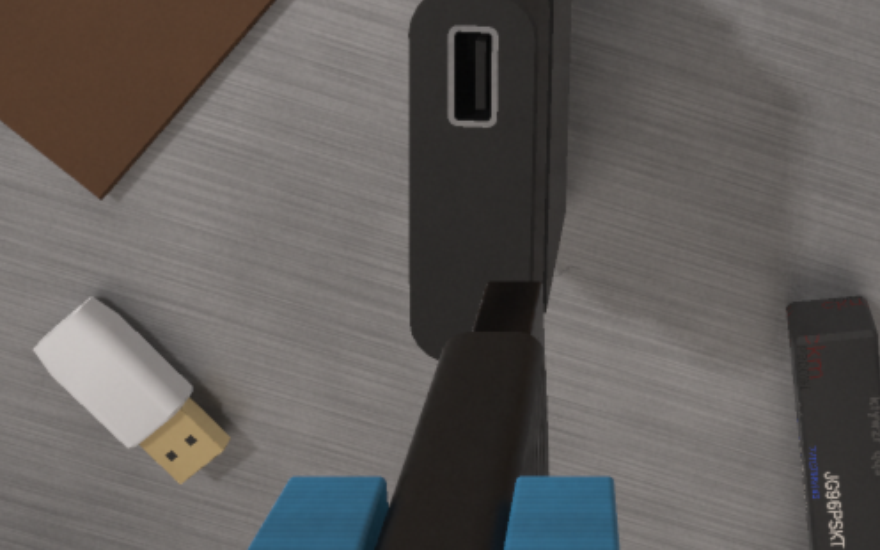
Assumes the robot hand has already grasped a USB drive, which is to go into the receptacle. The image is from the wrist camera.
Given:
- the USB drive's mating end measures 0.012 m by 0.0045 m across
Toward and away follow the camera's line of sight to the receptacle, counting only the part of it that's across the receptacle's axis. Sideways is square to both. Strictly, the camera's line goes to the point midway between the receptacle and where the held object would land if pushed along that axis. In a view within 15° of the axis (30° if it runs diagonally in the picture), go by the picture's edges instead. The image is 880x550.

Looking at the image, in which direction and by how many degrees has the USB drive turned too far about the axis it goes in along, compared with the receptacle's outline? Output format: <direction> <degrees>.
counterclockwise 3
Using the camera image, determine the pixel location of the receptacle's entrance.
[472, 76]
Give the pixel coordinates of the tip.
[517, 348]
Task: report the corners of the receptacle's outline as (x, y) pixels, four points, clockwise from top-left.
[454, 31], [492, 32], [491, 121], [454, 120]
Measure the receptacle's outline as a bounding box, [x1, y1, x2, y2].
[454, 31, 492, 121]
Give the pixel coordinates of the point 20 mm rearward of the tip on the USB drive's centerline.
[482, 500]
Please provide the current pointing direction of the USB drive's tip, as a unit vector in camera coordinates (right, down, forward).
[0.01, -0.25, 0.97]
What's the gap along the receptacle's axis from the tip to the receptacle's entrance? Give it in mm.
72 mm
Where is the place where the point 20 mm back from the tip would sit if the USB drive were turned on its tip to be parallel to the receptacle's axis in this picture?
[482, 500]
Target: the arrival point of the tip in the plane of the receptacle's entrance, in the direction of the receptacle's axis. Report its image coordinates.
[577, 84]
